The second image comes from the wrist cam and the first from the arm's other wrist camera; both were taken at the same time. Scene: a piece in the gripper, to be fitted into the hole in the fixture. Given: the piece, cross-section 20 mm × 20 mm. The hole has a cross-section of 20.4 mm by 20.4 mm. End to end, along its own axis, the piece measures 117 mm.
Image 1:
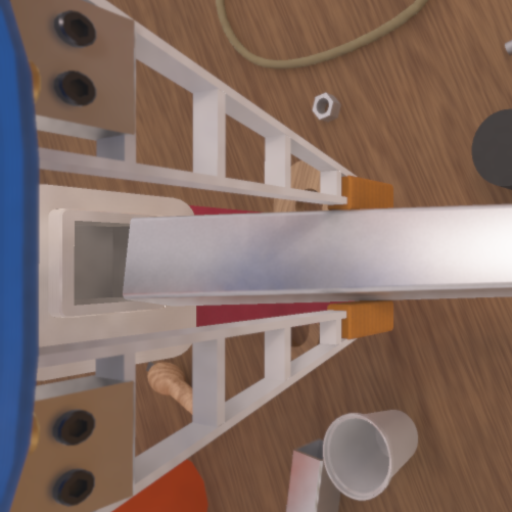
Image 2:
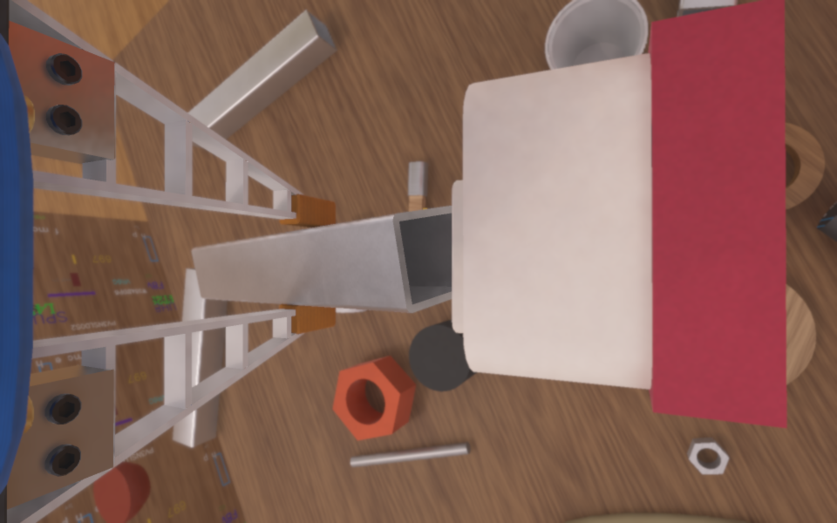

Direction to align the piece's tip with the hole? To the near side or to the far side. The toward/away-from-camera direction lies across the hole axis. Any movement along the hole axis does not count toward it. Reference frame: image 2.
Near side
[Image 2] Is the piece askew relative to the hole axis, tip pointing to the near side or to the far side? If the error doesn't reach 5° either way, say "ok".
Near side
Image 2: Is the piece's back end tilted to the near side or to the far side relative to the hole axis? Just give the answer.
Far side
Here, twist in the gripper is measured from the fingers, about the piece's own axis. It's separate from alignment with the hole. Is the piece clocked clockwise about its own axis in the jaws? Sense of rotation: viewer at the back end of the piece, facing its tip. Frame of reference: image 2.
Yes
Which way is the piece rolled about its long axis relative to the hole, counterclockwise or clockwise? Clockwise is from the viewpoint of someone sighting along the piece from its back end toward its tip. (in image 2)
Clockwise
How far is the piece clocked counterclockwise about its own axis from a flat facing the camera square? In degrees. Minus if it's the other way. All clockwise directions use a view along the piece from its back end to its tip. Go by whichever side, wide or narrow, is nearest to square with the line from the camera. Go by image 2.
-7
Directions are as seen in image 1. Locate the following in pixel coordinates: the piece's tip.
(154, 263)
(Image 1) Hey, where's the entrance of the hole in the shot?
(118, 262)
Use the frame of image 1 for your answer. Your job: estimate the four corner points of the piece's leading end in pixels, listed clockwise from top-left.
(130, 216), (182, 234), (175, 306), (122, 298)
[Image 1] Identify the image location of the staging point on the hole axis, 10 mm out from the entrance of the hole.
(143, 262)
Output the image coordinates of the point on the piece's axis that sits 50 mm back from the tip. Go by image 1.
(347, 257)
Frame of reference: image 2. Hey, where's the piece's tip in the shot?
(434, 256)
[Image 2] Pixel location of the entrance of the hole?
(474, 257)
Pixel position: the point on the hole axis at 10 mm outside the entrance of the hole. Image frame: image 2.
(427, 257)
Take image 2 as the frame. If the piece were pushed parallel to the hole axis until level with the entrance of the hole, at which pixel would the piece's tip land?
(479, 255)
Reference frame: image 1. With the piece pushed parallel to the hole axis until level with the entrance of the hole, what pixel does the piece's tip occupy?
(130, 263)
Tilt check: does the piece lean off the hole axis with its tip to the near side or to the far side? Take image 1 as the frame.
Near side
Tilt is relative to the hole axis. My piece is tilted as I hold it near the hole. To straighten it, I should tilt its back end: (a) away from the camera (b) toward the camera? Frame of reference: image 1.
b
